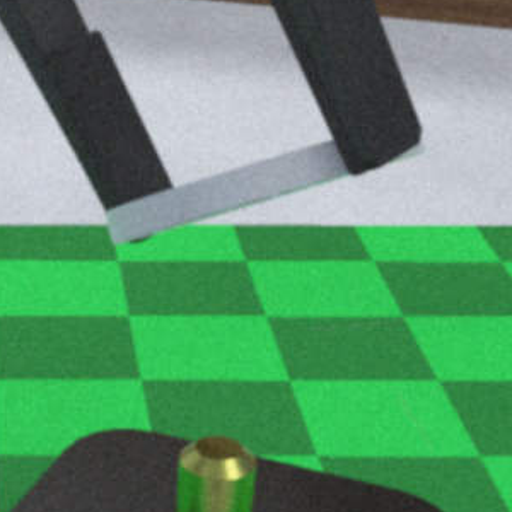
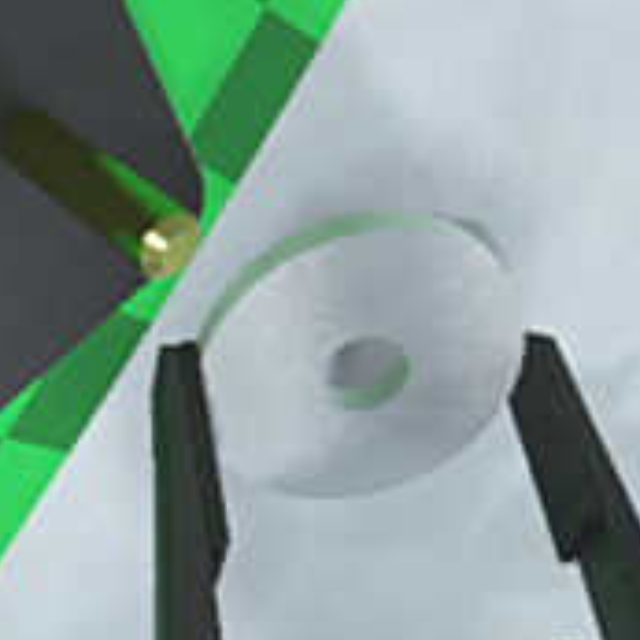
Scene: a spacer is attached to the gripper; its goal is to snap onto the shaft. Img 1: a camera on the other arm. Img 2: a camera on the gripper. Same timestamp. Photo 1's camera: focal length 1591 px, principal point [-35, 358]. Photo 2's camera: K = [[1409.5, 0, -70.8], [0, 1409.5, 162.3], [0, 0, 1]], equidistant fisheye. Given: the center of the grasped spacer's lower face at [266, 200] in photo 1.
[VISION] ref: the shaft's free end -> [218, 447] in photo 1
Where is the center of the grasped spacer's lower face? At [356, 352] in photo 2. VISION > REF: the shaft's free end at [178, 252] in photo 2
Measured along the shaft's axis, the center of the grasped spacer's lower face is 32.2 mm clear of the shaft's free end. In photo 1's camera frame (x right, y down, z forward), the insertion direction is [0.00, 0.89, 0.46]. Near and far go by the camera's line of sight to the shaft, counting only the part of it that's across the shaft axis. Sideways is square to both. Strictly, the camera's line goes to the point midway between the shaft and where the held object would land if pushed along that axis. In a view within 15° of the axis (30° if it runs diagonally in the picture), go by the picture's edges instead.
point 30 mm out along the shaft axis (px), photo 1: [237, 226]
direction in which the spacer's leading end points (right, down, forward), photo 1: [0.29, 0.96, 0.03]
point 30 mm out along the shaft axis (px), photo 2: [337, 374]
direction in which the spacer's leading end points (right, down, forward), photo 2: [0.00, -0.50, 0.87]
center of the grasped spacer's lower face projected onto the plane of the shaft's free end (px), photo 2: [180, 221]
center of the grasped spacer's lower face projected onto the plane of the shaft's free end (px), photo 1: [245, 436]

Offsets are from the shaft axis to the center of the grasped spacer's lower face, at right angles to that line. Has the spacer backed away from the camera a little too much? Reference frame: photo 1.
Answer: Yes

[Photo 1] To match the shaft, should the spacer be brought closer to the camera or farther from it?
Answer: Closer

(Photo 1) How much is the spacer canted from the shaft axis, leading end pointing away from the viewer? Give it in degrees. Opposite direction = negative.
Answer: -22

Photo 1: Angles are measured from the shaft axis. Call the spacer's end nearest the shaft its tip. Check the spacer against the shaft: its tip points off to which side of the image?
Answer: Right

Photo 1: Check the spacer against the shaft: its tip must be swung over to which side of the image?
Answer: Left
